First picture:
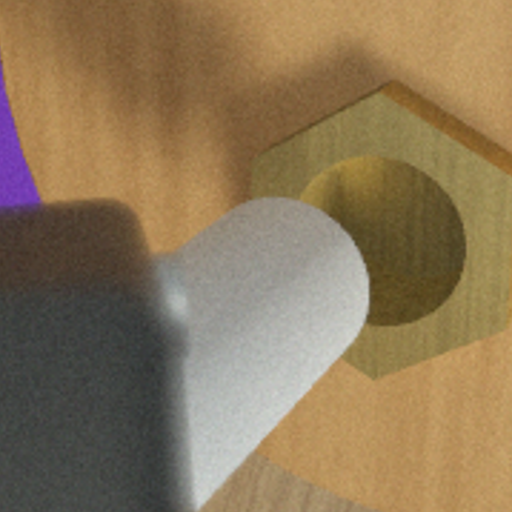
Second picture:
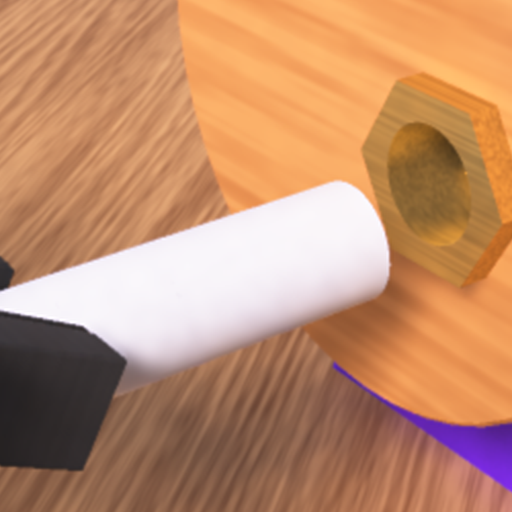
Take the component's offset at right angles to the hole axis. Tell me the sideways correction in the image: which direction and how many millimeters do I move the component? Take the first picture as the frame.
Right, 5.5 mm
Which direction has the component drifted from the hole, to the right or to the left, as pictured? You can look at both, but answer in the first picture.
It has drifted to the left.
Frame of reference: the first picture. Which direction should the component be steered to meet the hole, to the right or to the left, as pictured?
It should be steered to the right.
